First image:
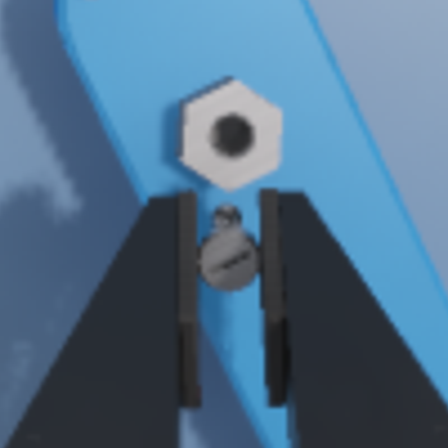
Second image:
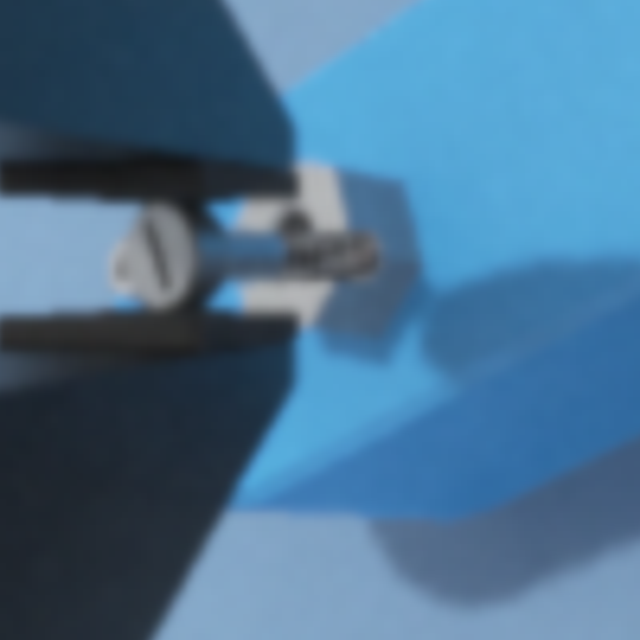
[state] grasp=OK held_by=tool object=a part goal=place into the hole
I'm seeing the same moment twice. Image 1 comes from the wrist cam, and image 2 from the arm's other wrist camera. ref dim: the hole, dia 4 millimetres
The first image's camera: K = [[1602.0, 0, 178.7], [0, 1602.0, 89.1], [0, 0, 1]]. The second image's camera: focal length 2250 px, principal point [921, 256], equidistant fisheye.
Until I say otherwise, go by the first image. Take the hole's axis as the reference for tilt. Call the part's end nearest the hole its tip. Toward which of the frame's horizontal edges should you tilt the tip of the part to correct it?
Toward the bottom edge
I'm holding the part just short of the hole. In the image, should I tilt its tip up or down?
Down
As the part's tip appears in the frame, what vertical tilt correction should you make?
Tip tilted down
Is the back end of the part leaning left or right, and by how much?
Left, 7°
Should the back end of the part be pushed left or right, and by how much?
Right, 7°
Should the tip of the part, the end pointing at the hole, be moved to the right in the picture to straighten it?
No
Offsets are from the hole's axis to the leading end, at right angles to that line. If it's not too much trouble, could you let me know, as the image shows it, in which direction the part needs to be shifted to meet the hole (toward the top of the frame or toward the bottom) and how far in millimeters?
Toward the top of the frame, 7.8 mm
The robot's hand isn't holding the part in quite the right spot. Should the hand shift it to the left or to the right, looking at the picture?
It should shift it to the right.
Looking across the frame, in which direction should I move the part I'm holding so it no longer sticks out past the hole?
To the right.
